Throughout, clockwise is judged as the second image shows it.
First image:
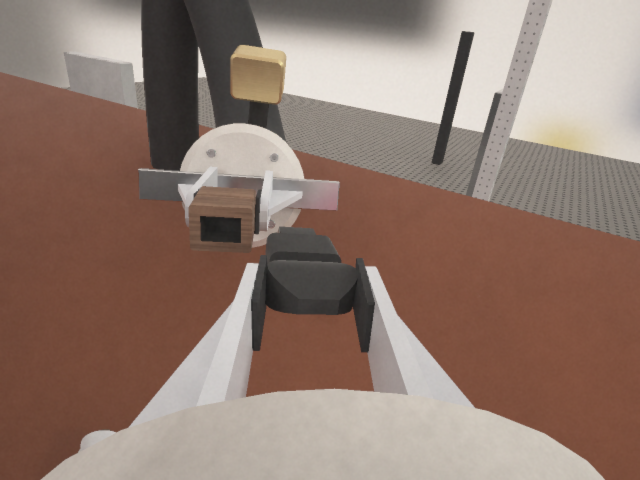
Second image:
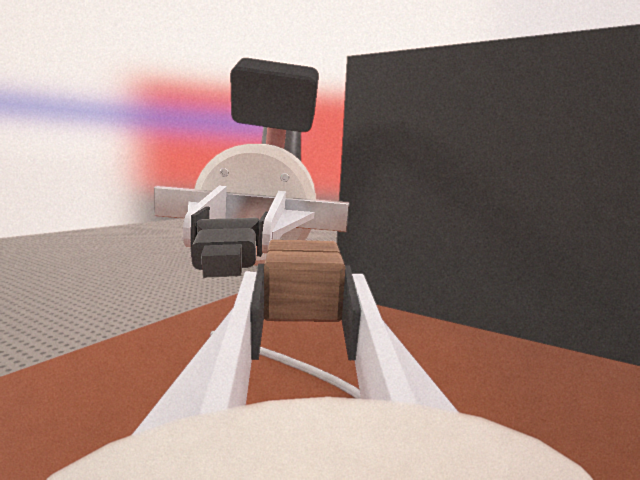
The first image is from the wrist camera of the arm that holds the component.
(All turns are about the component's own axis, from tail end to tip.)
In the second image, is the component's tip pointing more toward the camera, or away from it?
toward
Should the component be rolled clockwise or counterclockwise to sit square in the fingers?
clockwise
